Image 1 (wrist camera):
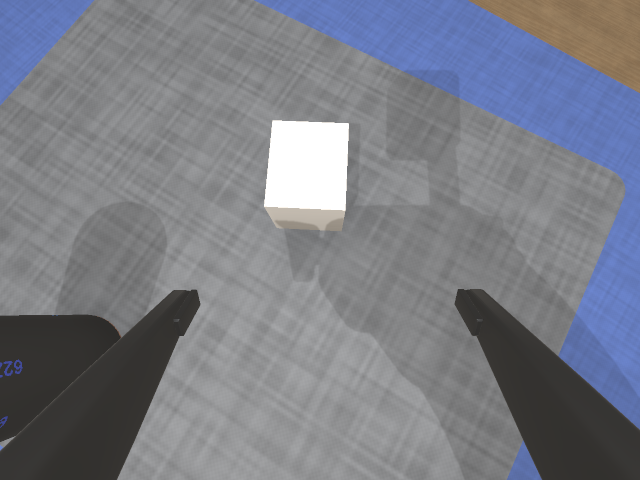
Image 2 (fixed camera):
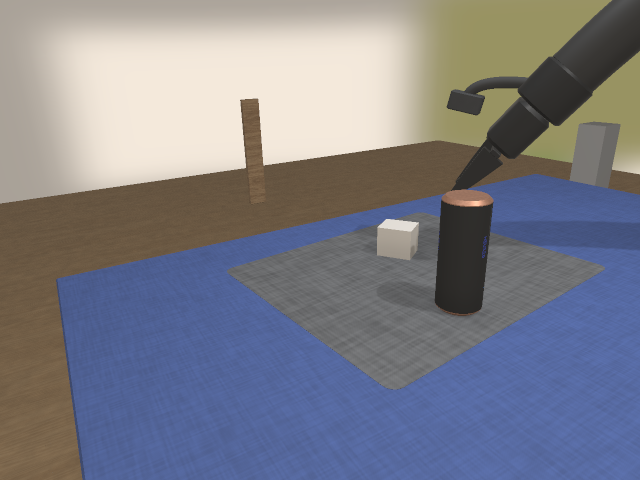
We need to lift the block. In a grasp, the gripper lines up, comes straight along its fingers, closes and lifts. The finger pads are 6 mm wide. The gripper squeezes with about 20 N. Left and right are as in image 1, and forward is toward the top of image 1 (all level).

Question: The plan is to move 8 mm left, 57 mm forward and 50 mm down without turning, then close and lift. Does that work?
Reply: No

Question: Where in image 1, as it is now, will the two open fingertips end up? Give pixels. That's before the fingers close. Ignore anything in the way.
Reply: (231, 187) and (390, 185)

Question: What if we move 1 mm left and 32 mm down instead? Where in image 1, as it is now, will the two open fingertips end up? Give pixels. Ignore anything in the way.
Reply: (227, 300) and (423, 299)

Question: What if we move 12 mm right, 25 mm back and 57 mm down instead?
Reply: (266, 356) and (439, 356)

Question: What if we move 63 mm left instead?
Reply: (7, 295) and (256, 294)
